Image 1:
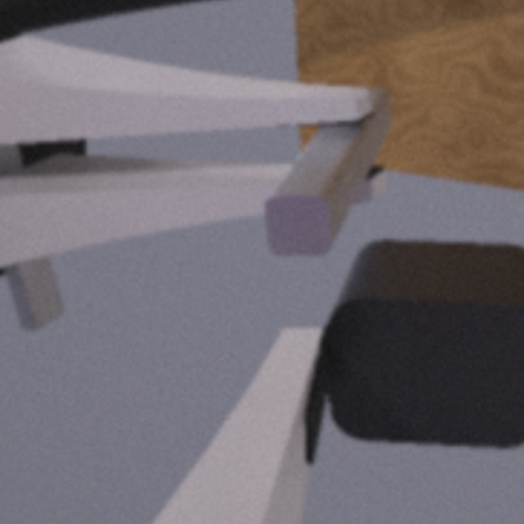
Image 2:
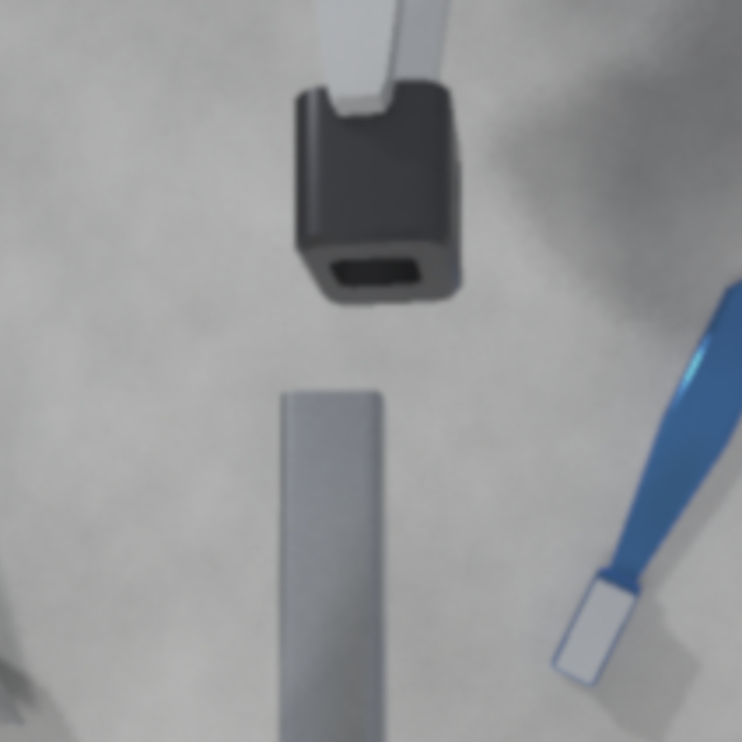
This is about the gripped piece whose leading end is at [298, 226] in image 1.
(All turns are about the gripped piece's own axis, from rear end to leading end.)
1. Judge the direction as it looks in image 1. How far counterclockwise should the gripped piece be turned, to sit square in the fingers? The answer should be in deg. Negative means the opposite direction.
6
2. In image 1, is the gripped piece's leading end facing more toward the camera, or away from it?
Toward
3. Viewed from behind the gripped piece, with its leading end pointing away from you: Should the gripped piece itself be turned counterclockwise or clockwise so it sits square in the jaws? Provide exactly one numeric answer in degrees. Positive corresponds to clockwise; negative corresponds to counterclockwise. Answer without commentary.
6
